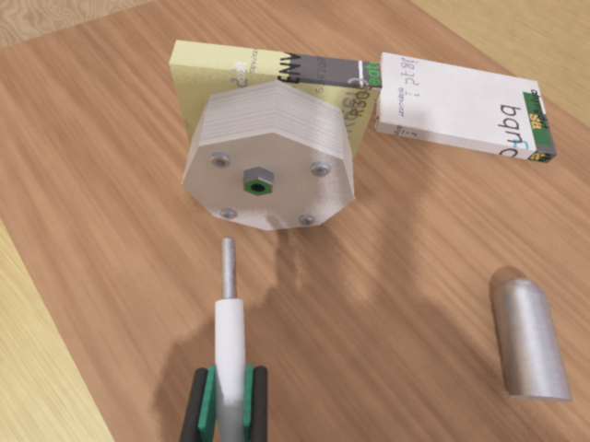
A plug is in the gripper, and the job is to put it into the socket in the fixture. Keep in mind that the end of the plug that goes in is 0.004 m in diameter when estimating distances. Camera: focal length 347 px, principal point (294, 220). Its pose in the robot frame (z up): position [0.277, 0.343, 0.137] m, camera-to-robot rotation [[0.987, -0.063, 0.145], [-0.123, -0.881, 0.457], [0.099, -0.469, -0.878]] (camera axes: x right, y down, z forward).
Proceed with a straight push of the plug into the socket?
No. Swing the plug's back end 8.4° left, pivoting on its tip. Move the plug 7.0 mm right and 5.2 mm to the far side. Then push it straight in.

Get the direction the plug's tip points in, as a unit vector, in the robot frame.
[0.02, 1.00, 0.02]

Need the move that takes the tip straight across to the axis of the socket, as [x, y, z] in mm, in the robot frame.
[6.5, -1.0, -5.8]

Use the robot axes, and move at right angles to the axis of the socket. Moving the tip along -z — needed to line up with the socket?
yes
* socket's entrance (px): (257, 187)
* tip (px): (227, 238)
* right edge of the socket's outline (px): (265, 188)
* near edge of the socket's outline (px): (258, 183)
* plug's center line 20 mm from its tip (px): (229, 310)
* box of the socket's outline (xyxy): [250, 183, 265, 191]
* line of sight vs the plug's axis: 66.0°
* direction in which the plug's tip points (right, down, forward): [-0.10, -0.89, 0.44]
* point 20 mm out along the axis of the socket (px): (251, 243)
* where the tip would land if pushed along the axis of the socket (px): (236, 175)
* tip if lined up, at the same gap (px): (251, 248)
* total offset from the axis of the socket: 8.8 mm
